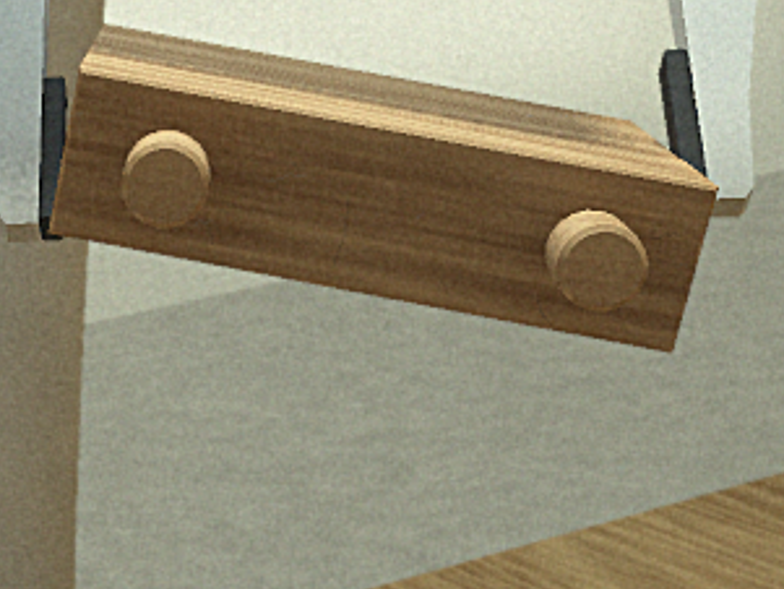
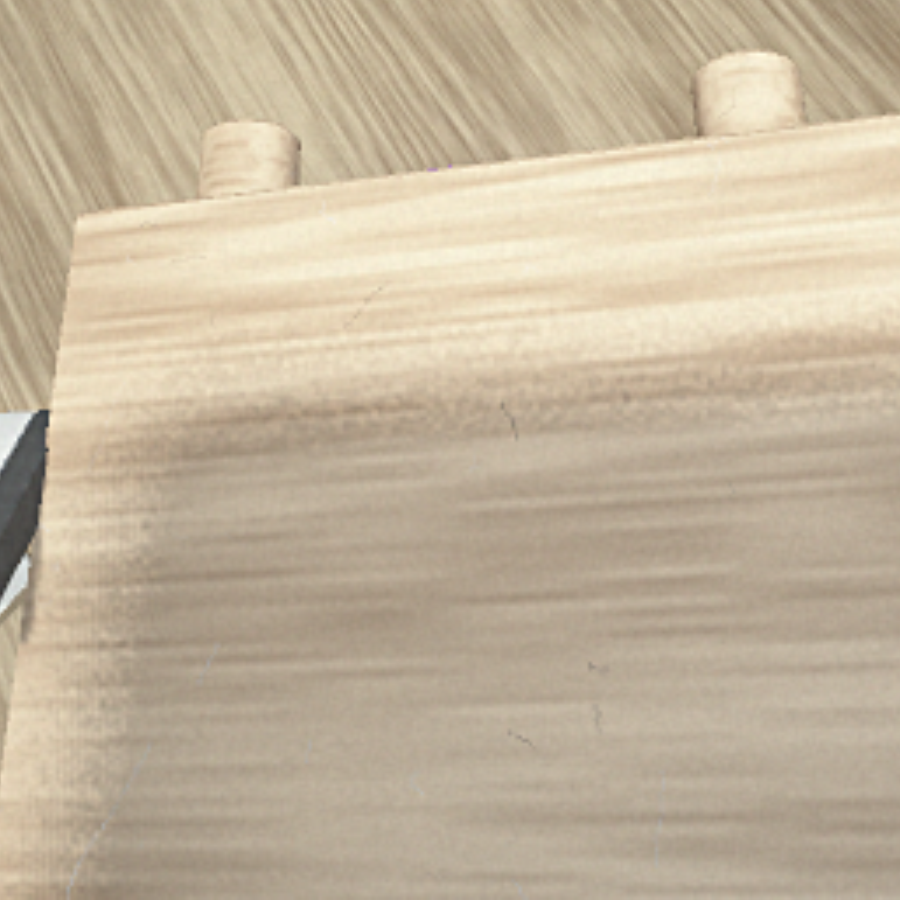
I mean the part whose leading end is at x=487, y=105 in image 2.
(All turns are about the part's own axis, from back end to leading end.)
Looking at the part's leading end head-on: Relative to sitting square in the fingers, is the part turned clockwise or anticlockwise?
clockwise
